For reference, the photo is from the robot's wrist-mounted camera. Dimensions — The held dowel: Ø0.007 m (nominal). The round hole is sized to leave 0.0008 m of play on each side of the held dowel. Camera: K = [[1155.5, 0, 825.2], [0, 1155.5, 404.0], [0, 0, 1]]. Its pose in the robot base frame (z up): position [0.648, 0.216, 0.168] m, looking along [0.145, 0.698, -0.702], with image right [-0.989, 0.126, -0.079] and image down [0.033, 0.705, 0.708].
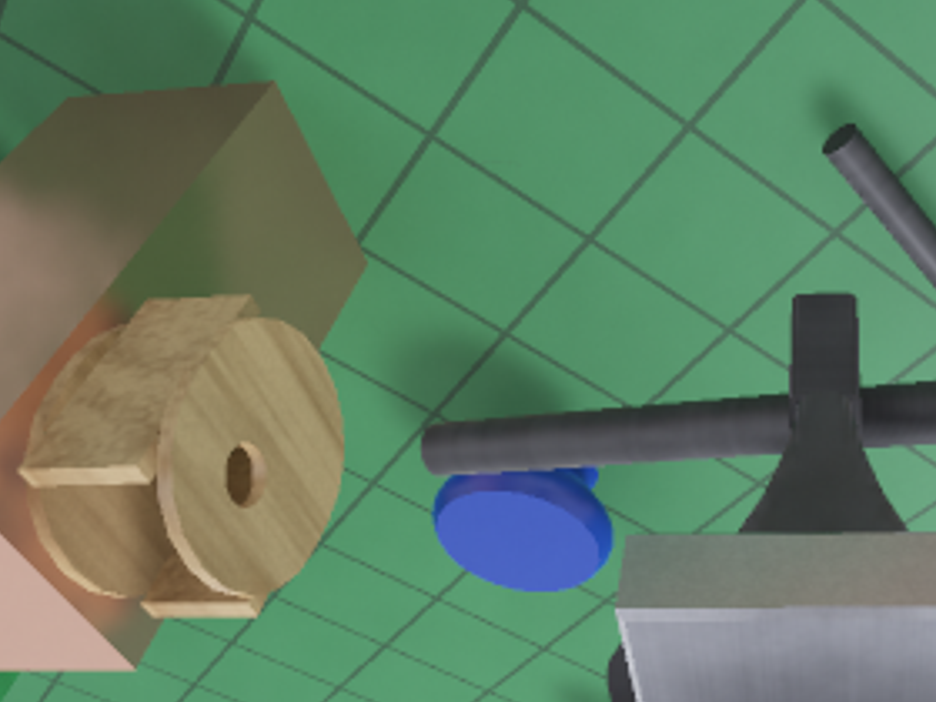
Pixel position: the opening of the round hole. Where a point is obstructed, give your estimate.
(246, 475)
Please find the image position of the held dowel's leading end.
(438, 449)
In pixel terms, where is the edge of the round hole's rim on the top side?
(246, 442)
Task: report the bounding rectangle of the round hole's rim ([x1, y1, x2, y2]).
[224, 443, 266, 507]
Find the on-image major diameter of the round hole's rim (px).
65
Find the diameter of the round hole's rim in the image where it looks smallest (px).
41
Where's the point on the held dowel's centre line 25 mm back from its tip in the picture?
(602, 437)
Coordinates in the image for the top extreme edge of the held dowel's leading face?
(437, 422)
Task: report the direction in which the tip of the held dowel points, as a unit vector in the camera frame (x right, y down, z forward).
[-0.93, 0.07, 0.36]
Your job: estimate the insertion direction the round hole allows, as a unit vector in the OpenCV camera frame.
[-0.99, 0.03, 0.15]
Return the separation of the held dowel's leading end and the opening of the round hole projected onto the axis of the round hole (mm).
26.2
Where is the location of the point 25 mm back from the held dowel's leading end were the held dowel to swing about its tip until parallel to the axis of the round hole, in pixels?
(622, 444)
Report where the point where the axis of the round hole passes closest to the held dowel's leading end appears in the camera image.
(431, 470)
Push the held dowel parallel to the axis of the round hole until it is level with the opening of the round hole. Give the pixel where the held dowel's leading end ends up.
(255, 454)
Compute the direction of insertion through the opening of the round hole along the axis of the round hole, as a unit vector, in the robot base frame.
[1.00, 0.00, 0.00]
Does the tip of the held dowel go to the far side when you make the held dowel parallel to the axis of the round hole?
No
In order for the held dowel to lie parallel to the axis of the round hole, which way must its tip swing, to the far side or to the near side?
Near side
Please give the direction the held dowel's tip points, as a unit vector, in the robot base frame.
[0.97, 0.19, -0.13]
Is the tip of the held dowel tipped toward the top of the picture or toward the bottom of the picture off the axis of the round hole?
Down
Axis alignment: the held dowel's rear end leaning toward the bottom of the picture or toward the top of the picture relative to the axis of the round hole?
Up
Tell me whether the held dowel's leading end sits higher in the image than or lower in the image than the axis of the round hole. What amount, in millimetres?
2.7 mm higher
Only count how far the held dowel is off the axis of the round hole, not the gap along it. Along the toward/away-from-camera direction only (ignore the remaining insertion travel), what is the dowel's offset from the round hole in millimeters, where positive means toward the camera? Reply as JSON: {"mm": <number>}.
{"mm": -1.9}
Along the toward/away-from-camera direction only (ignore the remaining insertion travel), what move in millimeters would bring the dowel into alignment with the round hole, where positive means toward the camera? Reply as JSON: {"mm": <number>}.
{"mm": 1.9}
